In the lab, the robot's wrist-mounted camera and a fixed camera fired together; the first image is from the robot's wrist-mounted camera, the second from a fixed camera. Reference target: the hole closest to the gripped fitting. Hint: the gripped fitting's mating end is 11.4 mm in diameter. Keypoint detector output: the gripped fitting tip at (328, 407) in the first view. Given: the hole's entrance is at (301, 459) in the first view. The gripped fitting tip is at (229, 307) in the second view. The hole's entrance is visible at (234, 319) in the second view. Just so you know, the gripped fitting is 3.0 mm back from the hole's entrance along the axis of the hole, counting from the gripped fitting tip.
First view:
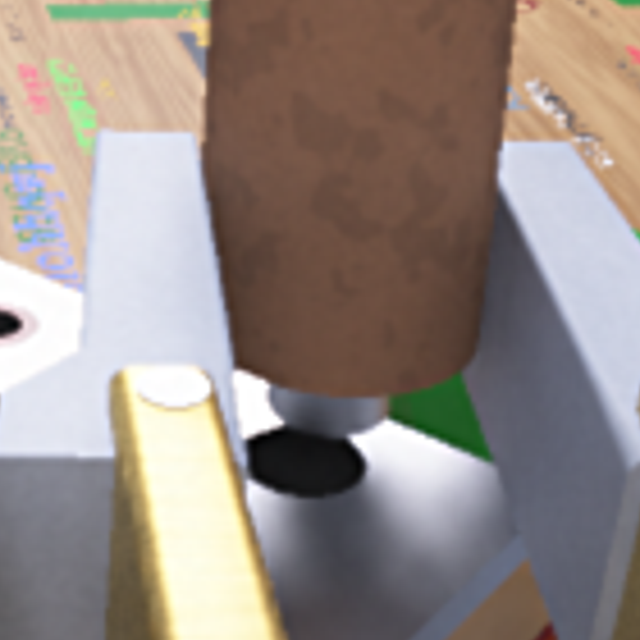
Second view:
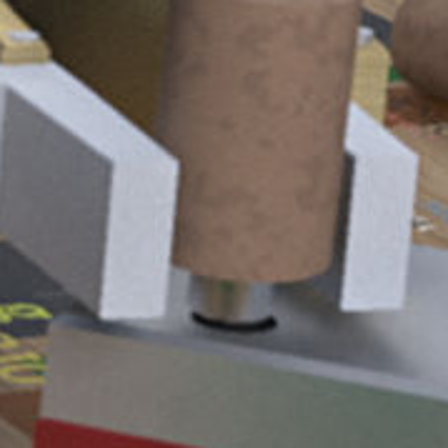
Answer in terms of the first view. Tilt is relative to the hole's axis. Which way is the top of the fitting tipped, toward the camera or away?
away

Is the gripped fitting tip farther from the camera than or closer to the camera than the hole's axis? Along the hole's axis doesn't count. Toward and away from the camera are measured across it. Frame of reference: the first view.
farther

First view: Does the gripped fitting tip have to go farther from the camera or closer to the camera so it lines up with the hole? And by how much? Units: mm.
4.3 mm closer
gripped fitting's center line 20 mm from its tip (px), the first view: (347, 203)
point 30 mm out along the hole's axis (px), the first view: (333, 150)
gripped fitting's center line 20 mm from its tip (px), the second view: (246, 164)
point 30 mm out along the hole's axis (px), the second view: (254, 103)
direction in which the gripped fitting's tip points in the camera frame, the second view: [-0.11, 0.97, 0.23]
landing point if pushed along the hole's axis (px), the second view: (226, 329)
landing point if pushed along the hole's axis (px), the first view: (324, 436)

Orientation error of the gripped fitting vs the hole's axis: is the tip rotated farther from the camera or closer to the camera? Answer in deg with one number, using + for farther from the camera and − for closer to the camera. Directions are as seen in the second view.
2

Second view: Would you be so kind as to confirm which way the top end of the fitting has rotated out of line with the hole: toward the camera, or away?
Toward

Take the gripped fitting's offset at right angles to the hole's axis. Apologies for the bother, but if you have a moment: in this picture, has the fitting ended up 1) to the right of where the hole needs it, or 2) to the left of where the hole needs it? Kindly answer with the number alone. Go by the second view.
2

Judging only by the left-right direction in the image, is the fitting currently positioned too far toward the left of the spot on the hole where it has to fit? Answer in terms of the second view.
Yes
